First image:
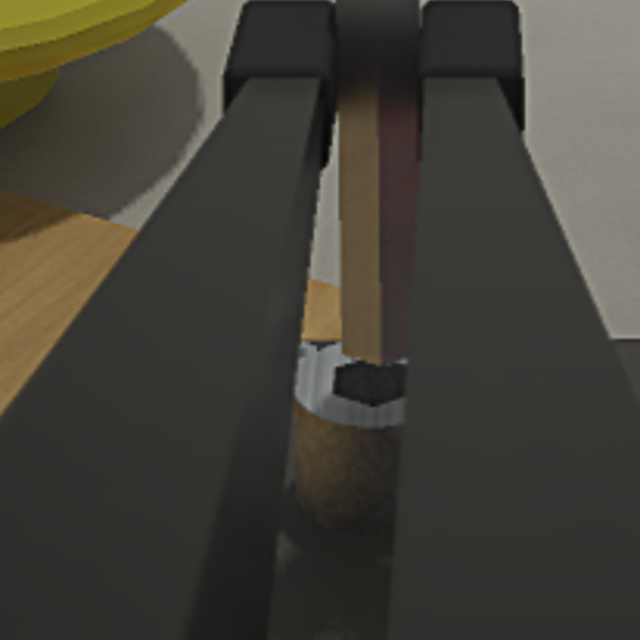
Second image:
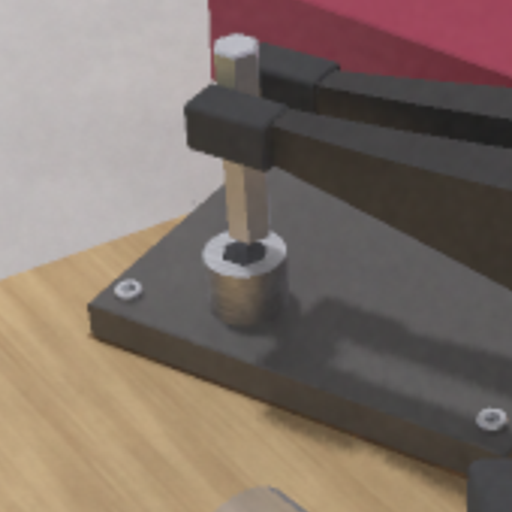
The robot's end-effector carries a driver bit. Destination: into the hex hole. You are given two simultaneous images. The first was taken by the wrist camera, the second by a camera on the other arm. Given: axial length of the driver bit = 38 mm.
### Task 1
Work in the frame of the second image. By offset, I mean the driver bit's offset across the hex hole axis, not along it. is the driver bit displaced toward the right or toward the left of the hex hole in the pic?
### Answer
toward the right
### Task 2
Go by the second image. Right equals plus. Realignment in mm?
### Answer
-1 mm
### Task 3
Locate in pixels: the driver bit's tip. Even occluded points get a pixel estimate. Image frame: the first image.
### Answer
(382, 346)
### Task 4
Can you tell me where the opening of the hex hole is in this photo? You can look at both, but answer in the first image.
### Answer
(375, 380)
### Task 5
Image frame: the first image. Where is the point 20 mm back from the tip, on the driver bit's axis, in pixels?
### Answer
(380, 137)
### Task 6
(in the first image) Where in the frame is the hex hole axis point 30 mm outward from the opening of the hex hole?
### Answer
(371, 68)
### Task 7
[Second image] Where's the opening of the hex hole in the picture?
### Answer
(244, 252)
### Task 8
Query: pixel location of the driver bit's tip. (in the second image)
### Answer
(250, 232)
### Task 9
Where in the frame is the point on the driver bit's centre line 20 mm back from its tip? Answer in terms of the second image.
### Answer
(242, 135)
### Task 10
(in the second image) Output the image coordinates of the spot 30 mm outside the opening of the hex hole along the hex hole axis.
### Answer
(232, 105)
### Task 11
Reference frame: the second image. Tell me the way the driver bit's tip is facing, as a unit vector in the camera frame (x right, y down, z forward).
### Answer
[0.06, 0.82, 0.57]
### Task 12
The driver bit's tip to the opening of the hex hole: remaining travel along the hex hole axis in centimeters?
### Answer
0.4 cm
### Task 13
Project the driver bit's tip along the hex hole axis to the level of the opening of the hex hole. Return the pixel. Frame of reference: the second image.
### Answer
(252, 251)
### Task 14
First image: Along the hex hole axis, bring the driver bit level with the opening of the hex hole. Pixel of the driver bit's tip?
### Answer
(382, 386)
